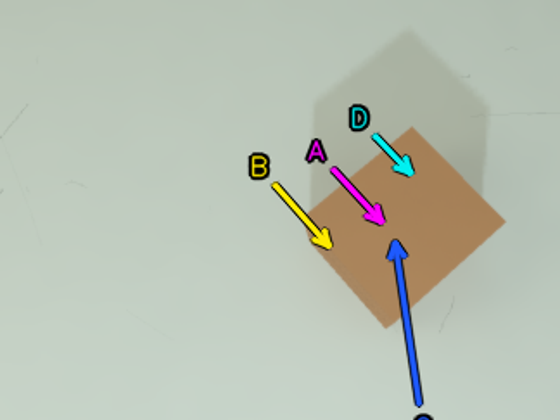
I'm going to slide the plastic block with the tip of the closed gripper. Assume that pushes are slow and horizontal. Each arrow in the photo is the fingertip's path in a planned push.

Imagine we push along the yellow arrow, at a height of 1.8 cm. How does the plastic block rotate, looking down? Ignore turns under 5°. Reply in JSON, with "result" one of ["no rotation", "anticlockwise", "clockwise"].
{"result": "anticlockwise"}
